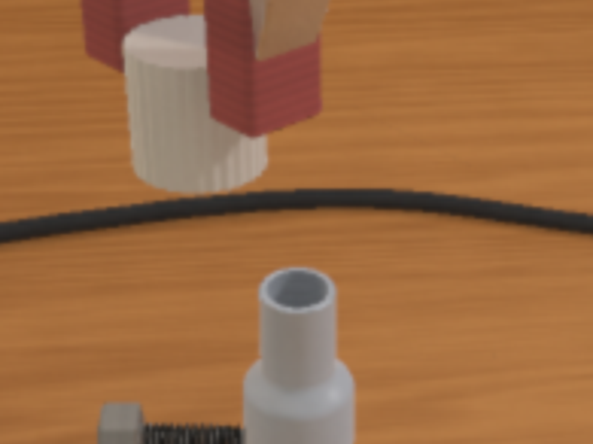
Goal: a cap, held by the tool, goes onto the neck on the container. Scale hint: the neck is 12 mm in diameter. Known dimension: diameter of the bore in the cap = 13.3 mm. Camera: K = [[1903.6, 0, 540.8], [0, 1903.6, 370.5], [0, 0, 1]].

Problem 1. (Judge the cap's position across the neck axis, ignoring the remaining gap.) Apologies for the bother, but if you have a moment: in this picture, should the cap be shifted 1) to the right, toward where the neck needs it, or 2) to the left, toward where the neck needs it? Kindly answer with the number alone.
1
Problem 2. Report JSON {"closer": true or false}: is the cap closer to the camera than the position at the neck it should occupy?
{"closer": true}
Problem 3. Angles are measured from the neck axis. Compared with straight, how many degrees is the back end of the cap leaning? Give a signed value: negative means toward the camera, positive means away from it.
+7°
